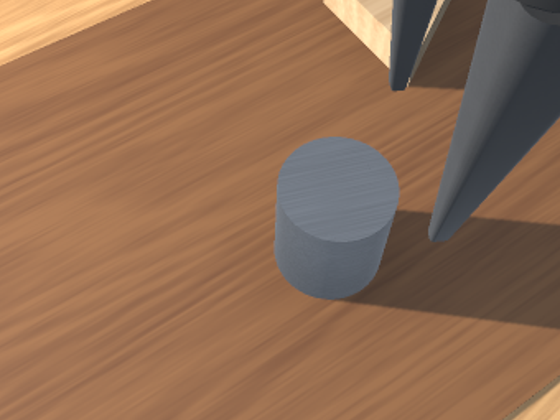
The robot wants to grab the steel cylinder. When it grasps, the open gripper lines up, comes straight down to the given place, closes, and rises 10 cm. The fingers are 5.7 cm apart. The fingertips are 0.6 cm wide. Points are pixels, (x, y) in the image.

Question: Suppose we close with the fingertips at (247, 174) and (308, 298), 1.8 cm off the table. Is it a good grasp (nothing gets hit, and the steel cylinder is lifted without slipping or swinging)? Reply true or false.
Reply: false
